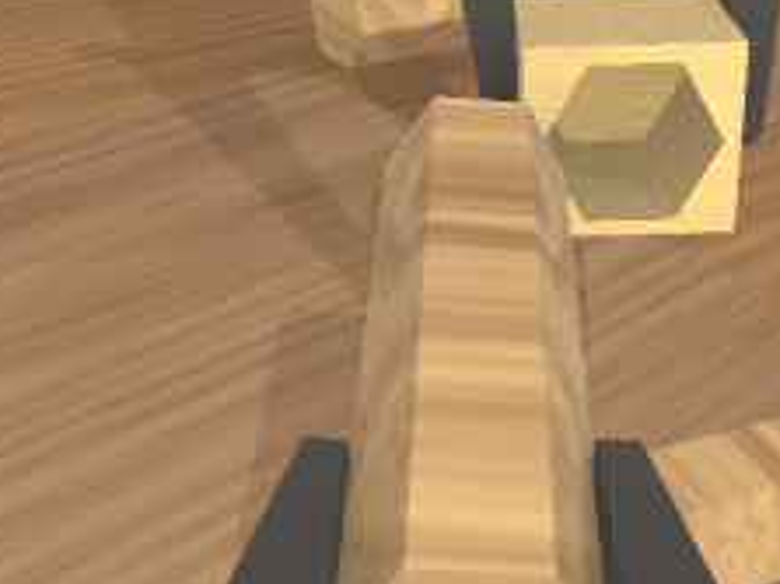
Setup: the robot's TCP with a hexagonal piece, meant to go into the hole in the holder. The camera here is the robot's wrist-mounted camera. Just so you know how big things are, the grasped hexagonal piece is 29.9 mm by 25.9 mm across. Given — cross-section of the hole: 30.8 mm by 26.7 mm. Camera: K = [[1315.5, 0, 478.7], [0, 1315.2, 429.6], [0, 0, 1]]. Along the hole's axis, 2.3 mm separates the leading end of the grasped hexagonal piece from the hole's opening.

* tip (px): (475, 172)
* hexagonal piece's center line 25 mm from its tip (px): (475, 252)
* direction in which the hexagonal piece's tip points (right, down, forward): [0.00, -0.64, 0.77]
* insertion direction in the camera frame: [-0.01, -0.50, 0.87]
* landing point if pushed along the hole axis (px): (475, 167)
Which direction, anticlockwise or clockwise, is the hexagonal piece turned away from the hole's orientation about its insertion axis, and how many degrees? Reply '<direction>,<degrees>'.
clockwise,6
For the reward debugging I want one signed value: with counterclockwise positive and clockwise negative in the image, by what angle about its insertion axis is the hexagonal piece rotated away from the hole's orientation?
-6°
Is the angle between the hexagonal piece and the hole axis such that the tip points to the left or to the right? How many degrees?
right, 3°
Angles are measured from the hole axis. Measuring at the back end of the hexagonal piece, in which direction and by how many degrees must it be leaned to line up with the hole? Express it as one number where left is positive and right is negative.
-3°
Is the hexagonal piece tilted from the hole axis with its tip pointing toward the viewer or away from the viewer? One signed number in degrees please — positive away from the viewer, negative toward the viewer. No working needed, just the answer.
-9
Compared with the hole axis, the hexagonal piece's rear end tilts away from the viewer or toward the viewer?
away
